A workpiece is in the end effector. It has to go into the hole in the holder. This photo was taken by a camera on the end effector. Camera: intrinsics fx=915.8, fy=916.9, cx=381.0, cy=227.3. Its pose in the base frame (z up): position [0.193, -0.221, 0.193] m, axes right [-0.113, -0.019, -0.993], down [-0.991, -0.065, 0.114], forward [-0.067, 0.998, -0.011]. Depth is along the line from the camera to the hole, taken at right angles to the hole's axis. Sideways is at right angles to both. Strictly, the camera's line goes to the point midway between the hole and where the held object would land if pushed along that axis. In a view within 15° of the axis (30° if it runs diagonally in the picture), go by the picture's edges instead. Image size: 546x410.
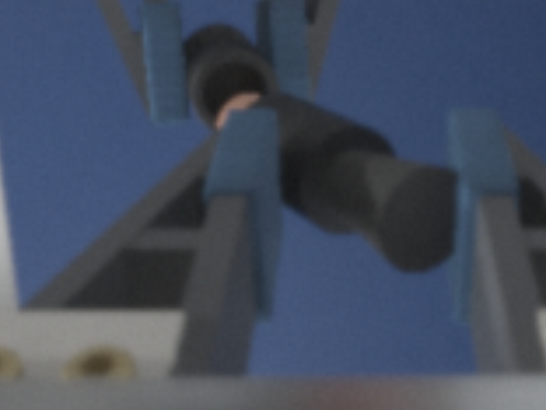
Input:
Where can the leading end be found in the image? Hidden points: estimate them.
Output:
[247, 126]

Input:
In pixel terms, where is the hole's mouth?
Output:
[236, 94]

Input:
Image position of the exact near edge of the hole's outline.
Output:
[220, 65]

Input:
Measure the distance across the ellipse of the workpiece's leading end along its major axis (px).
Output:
63

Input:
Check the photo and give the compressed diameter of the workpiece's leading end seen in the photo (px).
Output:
57

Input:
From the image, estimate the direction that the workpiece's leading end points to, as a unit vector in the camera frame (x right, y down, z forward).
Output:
[-0.54, -0.31, 0.79]

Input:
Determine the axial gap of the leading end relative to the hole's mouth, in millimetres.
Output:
9

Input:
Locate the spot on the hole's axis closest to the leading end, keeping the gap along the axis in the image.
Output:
[244, 110]

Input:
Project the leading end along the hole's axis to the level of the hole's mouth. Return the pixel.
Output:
[238, 109]

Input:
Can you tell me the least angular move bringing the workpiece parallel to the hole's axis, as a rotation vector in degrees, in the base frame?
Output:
[-16, 6, 1]

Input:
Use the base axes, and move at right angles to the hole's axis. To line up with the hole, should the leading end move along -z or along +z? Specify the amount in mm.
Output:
0 mm

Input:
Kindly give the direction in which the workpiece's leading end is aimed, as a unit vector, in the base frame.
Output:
[0.31, 0.81, 0.49]

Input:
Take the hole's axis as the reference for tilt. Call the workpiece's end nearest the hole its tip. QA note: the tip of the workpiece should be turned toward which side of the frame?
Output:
Right

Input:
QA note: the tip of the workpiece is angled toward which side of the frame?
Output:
Left

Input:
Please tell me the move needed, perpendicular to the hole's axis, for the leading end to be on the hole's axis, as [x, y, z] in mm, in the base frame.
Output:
[2.1, -0.8, -0.1]

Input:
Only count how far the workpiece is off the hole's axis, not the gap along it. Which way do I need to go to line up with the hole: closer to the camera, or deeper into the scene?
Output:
Closer to the camera.

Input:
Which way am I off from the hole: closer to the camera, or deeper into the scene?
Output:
Deeper into the scene.

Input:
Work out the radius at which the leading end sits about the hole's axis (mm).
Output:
2
